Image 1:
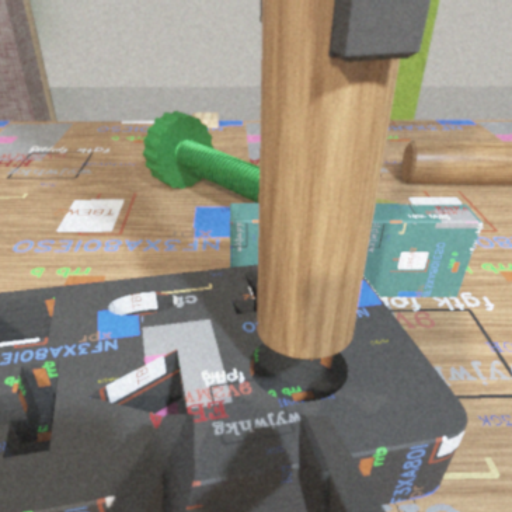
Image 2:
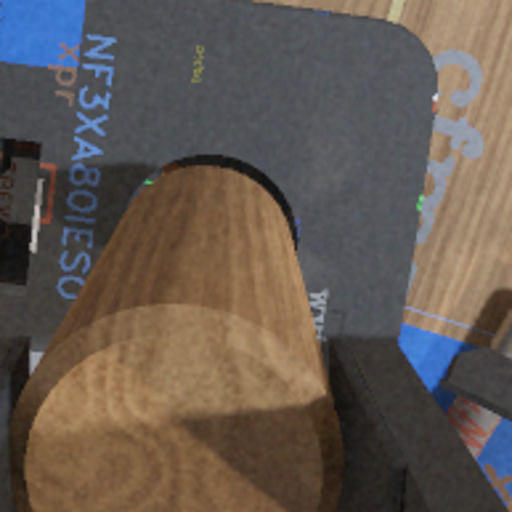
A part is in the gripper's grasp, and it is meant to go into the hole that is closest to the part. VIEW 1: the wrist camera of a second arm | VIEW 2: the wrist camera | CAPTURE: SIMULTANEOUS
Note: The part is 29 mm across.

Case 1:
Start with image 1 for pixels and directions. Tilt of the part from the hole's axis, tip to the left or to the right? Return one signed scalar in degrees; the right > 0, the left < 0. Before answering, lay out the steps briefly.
Tip at (304, 333)
50 mm back along its center line: (319, 169)
If it were straight, that would be at (321, 170)
The difference has a component of 2.8 px to the left
At about 4.18 px/mm, that's 2.8 / 4.18 = 0.7 mm
Its tail end leans asin(0.7 / 50) = 1° that way, so its tip points to the right
Answer: +1

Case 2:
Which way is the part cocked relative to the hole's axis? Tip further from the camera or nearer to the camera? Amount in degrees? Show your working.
Tip at (304, 333)
50 mm back along its center line: (319, 169)
If it were straight, that would be at (321, 170)
The difference has a component of 1.6 px further from the camera
At about 1.48 px/mm, that's 1.6 / 1.48 = 1.1 mm
Its tail end leans asin(1.1 / 50) = 1° that way, so its tip points nearer to the camera
Answer: 1° nearer

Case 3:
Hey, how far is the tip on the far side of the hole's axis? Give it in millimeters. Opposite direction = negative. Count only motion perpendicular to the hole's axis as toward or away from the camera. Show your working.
Tip at (304, 333), hole at (298, 365)
Gap along the axis ≈ 12.6 mm
Pushed straight in, it lands at (300, 363)
Its miss has a component of 2.4 px further from the camera
Scale that way ≈ 2.08 px/mm
Offset = 2.4 / 2.08 = 1.2 mm
Answer: +1.2
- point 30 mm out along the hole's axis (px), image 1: (306, 287)
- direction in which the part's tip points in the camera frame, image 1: [0.01, 0.79, 0.61]
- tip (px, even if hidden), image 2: (204, 251)
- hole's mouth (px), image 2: (208, 243)
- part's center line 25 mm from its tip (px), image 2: (199, 286)
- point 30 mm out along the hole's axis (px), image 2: (208, 282)
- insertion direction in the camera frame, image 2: [0.03, -0.12, 0.99]
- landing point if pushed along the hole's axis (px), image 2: (204, 237)
